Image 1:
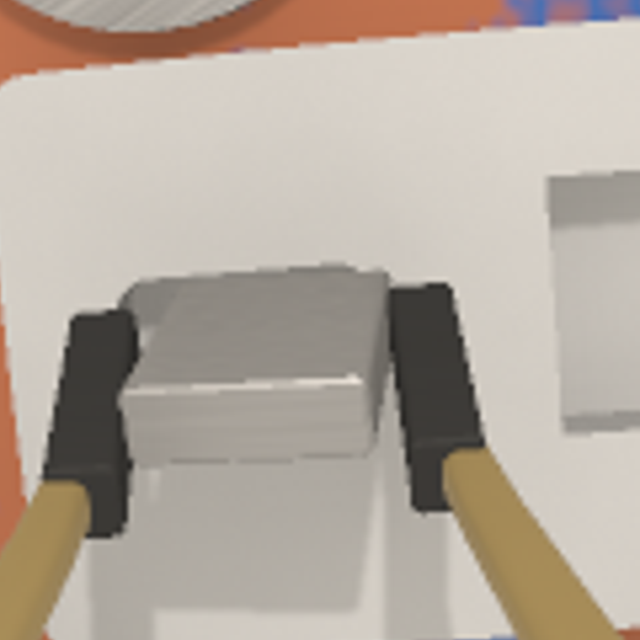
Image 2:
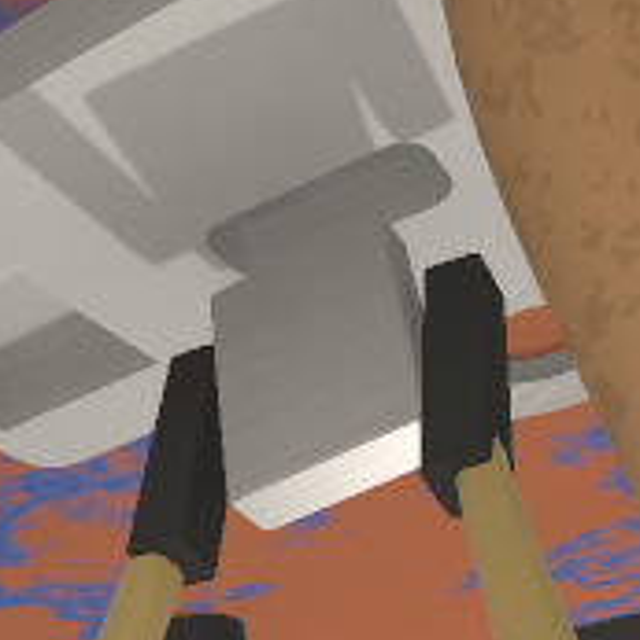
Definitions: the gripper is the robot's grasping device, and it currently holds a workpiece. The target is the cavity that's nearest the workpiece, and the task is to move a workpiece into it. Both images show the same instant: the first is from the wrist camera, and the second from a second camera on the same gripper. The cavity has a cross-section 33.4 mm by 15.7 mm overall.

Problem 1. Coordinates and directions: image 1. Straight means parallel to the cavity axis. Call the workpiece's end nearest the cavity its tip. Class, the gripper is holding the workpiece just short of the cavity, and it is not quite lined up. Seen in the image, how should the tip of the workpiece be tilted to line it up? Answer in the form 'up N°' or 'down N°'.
down 11°
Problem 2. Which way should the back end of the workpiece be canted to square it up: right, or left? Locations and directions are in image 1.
It should be canted right.
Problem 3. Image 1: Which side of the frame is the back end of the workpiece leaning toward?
Left
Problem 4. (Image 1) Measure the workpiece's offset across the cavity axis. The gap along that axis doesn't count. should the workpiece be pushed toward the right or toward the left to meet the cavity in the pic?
toward the left
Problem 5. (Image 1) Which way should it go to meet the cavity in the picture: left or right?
Left
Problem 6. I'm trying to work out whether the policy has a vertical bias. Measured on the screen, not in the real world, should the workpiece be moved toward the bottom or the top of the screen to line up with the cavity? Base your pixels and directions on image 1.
Bottom
